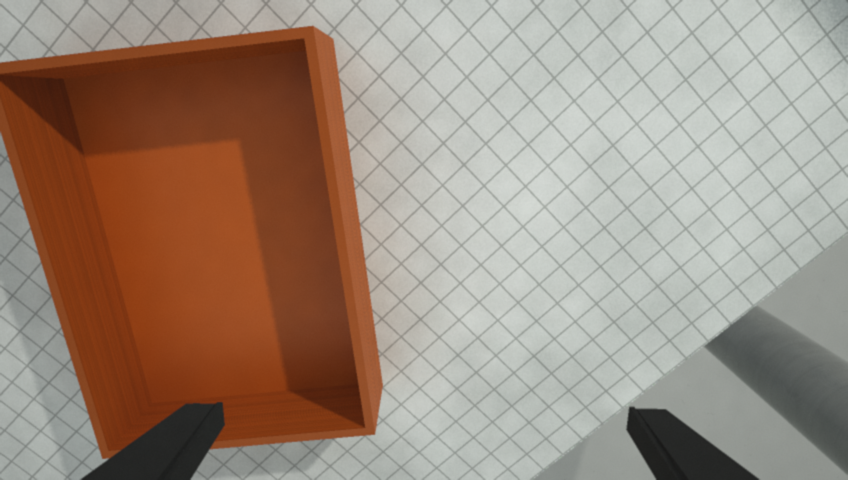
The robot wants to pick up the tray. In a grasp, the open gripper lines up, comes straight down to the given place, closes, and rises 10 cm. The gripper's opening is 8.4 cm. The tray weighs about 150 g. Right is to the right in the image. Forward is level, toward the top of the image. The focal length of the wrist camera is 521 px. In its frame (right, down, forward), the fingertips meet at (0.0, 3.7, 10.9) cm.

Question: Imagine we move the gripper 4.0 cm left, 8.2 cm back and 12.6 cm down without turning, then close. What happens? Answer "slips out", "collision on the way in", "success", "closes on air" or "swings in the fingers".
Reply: success

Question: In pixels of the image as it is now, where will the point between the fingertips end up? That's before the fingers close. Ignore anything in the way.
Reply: (344, 412)

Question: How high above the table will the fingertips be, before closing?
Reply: 2.8 cm

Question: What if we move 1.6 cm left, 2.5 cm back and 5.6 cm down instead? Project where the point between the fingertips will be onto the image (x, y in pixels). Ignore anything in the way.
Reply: (377, 383)

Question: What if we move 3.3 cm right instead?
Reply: (585, 416)

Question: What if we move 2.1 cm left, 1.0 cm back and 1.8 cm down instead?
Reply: (339, 408)

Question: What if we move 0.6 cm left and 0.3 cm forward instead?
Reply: (397, 402)
